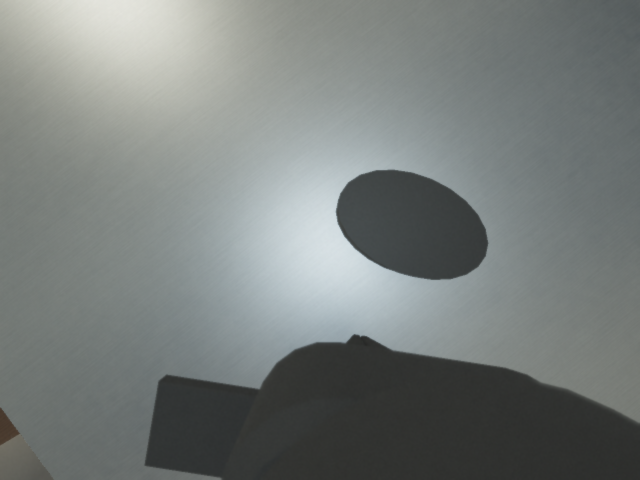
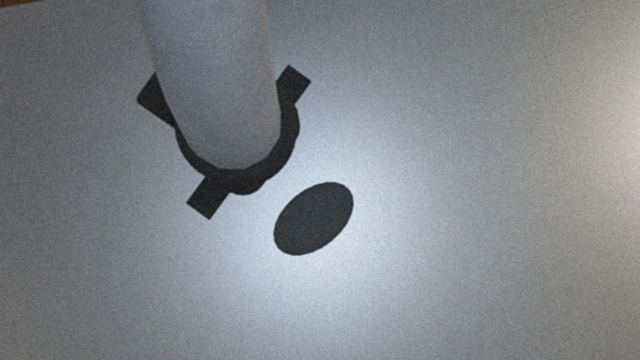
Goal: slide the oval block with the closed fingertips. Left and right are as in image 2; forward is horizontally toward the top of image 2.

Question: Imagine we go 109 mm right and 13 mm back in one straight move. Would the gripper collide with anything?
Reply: No.
